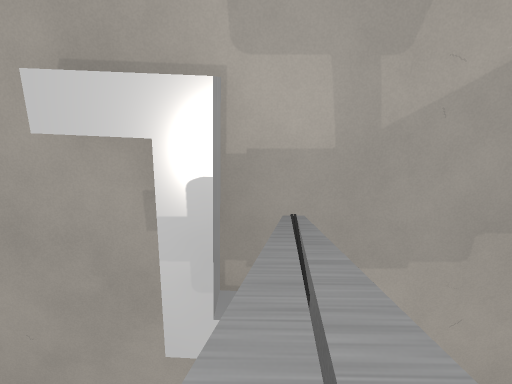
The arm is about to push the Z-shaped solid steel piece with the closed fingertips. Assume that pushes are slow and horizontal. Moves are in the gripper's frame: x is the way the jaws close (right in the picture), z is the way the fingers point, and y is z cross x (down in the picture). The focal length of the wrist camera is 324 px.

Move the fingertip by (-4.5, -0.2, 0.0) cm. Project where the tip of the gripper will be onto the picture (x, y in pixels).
(165, 229)

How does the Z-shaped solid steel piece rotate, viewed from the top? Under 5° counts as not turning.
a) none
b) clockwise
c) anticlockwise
a

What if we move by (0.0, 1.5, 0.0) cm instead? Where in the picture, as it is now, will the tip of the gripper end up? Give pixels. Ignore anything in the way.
(290, 267)
